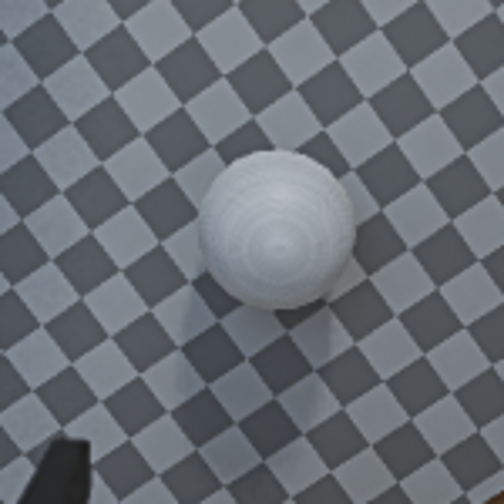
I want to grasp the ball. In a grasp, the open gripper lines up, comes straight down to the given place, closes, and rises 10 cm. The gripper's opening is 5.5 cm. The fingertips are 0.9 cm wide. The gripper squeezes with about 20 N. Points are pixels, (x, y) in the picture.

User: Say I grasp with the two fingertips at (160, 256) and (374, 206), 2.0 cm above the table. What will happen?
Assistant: It's held firmly, and lifts cleanly.
